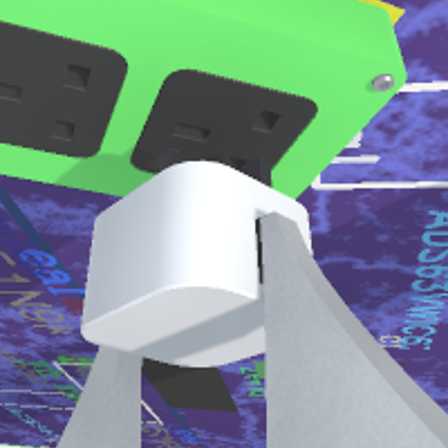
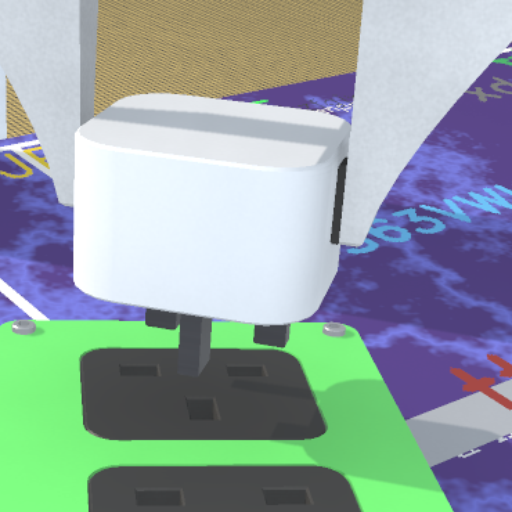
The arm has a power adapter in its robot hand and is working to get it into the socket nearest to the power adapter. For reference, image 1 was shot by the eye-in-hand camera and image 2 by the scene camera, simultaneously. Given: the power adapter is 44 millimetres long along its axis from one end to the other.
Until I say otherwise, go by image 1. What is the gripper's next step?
Roll the power adapter 22° counterclockwise, as seen from its back end. Move the power adapter 5.0 mm right and 2.0 mm farther from the camera. Then slide it straight in.
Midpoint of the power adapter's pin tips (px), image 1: [199, 166]
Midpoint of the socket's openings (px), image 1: [218, 138]
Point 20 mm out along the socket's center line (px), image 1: [219, 201]
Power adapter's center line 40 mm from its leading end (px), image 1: [198, 317]
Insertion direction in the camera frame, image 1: [0.01, -0.81, 0.59]
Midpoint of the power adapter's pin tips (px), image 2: [204, 352]
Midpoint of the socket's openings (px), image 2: [198, 390]
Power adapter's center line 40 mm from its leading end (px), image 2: [217, 147]
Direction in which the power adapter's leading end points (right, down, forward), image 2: [-0.05, 0.89, 0.46]
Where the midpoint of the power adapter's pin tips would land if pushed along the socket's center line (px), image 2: [200, 402]
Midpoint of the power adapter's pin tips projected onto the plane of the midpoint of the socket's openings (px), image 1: [199, 134]
